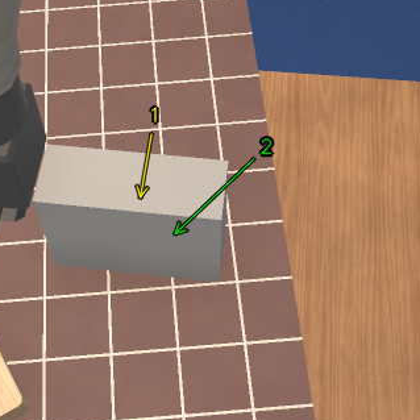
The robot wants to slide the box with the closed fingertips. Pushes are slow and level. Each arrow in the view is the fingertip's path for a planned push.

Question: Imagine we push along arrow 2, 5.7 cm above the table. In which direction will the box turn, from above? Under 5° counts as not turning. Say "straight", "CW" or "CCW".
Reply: CW
